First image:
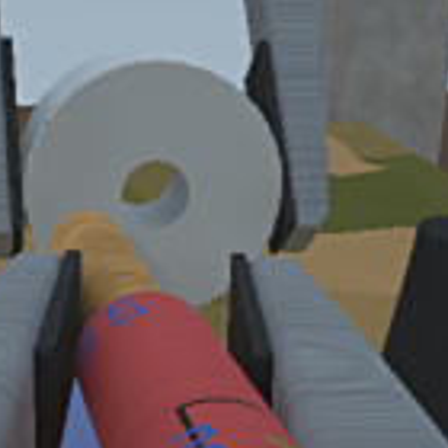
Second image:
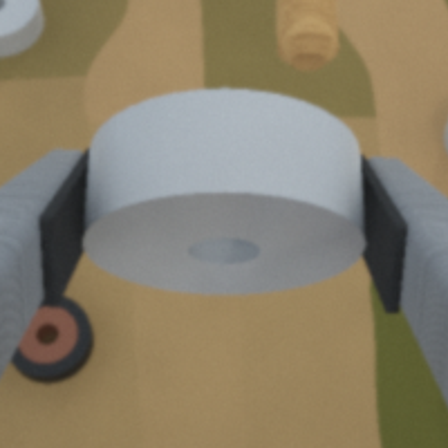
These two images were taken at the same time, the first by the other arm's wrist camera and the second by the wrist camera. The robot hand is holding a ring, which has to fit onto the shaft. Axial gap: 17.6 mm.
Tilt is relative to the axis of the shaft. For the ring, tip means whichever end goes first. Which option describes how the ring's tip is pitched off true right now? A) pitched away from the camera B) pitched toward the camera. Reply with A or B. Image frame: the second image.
A
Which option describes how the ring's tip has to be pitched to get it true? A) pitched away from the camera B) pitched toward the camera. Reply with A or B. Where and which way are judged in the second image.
B
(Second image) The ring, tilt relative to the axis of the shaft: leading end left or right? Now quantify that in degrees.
left, 1°
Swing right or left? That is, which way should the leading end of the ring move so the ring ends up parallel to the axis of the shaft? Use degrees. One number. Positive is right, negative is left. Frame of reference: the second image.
1
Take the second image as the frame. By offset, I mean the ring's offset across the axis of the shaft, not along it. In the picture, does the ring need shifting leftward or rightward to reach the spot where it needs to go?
It needs shifting rightward.
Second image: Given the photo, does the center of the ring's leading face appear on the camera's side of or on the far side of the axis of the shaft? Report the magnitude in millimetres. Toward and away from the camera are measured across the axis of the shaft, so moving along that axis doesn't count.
camera's side, 3.1 mm
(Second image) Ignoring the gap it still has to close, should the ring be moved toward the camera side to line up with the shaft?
No
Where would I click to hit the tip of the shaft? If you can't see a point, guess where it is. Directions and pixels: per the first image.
[84, 243]
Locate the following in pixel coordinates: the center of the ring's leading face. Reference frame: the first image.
[155, 194]
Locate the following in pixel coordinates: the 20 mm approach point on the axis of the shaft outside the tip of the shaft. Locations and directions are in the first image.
[67, 209]
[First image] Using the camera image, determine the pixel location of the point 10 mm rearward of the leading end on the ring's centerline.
[143, 178]
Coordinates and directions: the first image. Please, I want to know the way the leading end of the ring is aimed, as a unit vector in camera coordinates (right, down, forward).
[0.19, 0.36, -0.91]
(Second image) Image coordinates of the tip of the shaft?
[308, 61]
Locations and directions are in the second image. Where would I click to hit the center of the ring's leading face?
[225, 160]
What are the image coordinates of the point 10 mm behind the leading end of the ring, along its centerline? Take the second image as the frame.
[225, 226]
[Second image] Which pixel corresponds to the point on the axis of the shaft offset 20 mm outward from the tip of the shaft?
[311, 184]
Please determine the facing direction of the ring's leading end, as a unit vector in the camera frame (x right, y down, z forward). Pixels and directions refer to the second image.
[0.00, -0.92, 0.39]
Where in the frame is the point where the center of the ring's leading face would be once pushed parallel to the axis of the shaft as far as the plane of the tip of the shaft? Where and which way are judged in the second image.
[227, 51]
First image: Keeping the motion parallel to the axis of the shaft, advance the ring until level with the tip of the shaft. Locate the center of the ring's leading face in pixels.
[181, 222]
